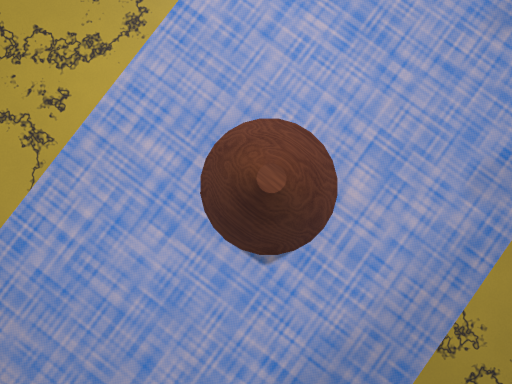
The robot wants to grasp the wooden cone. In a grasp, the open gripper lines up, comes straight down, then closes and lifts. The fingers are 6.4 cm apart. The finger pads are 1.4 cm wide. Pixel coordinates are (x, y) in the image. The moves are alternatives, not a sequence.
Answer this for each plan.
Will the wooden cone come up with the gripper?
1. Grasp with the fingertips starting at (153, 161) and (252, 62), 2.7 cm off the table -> No.
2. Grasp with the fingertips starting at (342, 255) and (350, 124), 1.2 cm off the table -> No.
